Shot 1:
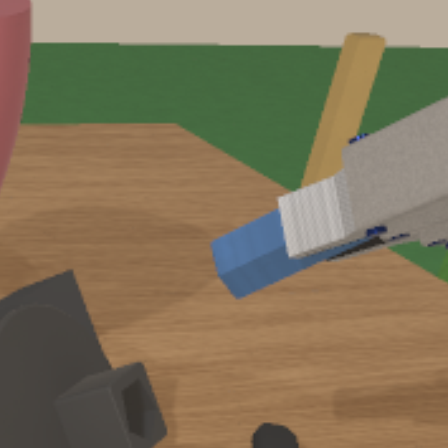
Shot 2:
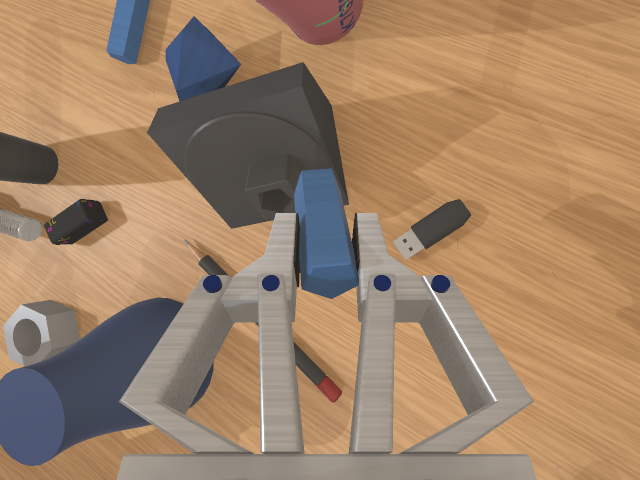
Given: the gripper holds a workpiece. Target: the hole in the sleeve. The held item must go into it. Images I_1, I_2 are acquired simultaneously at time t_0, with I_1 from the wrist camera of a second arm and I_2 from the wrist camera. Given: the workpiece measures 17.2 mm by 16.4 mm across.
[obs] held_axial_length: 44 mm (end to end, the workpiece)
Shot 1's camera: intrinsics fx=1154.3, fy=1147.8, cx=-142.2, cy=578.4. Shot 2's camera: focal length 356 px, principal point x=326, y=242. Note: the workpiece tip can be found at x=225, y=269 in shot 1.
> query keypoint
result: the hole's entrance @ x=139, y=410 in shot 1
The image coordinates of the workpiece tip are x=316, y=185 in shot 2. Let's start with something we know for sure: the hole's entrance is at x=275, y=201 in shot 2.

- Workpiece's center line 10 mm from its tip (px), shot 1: x=260, y=252
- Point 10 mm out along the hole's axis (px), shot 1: x=172, y=401
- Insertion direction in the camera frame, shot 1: [-0.71, 0.13, 0.70]
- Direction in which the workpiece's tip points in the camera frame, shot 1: [-0.74, 0.28, 0.61]
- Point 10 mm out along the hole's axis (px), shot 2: x=273, y=217
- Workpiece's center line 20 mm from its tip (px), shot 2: x=322, y=223
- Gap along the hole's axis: 21.7 mm
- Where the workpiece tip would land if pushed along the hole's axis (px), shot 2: x=317, y=146
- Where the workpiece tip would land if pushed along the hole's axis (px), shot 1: x=154, y=293

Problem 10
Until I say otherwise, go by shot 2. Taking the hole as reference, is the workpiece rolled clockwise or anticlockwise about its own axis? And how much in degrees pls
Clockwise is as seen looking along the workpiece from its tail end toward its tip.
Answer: 17.6° clockwise

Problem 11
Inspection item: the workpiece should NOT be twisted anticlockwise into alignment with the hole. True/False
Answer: False

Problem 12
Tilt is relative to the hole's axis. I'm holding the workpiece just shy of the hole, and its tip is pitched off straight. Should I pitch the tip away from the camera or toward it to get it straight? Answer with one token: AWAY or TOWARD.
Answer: TOWARD

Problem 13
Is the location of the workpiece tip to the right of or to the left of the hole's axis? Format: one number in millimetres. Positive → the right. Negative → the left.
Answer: 16.5

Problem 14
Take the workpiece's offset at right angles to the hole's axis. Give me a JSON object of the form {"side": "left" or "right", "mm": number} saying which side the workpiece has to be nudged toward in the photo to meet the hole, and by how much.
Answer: {"side": "left", "mm": 16.5}

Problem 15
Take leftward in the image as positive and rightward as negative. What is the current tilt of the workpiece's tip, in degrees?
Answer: 5.5°

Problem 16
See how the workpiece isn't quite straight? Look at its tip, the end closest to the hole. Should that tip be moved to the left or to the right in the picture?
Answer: Right

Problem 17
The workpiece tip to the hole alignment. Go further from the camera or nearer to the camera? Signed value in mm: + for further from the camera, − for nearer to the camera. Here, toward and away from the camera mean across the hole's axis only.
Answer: 35.2

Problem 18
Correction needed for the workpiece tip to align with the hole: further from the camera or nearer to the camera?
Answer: Further

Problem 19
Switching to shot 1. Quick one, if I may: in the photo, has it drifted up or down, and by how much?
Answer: Up, 29.9 mm

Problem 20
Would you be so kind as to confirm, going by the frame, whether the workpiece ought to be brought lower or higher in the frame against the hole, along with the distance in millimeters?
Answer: Lower, 29.9 mm
